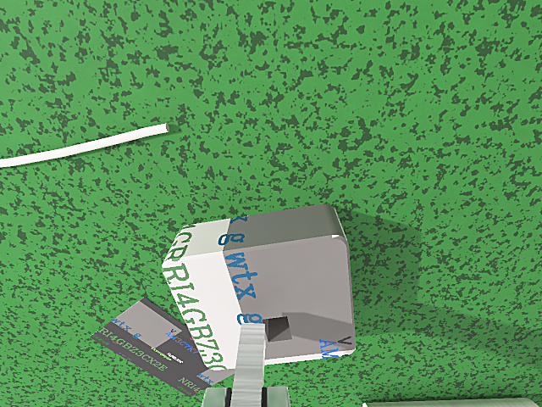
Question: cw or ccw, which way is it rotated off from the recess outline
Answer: cw

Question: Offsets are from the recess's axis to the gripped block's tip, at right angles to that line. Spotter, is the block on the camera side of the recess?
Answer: Yes

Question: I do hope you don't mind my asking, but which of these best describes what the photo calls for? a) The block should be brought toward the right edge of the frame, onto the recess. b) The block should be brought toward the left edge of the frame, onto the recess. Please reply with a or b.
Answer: a

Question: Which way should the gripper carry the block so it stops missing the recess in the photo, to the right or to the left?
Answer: It should carry it to the right.
